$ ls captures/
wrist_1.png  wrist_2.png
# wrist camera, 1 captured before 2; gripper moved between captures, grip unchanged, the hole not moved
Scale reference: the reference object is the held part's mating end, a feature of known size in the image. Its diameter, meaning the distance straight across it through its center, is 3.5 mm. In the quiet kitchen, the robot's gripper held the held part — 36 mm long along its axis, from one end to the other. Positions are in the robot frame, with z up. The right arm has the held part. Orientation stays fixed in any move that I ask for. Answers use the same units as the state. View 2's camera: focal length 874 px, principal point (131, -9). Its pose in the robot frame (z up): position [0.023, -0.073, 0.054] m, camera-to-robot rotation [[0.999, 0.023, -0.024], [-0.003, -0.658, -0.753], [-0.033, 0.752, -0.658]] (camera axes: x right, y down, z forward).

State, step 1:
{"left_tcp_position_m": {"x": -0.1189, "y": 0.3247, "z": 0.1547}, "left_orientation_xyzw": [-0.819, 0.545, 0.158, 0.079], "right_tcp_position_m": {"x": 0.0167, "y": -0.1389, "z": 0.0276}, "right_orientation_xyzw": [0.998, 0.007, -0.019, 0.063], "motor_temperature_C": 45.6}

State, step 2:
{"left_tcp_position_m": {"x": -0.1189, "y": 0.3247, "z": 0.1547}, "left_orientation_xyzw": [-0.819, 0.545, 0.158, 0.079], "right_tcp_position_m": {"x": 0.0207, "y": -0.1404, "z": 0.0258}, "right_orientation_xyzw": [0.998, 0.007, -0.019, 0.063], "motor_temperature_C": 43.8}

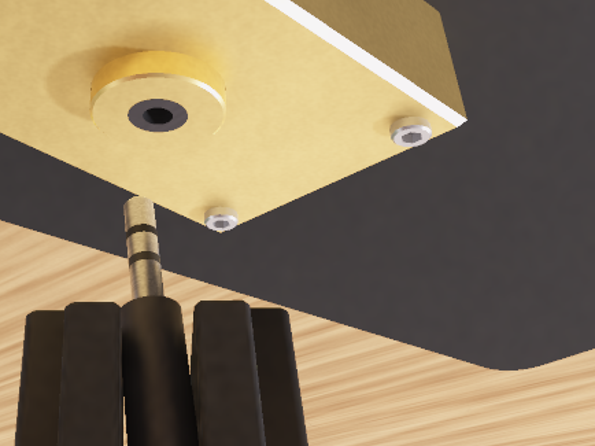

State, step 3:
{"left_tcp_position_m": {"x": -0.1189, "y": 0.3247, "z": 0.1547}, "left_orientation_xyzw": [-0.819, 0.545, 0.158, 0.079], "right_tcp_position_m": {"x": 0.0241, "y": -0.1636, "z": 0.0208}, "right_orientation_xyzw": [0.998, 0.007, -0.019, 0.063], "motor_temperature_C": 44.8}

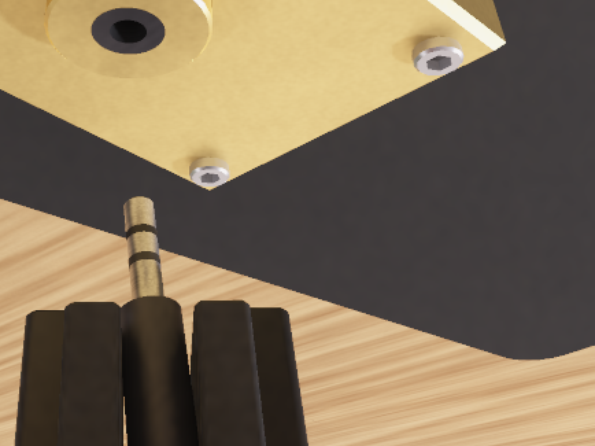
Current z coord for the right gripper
0.0208
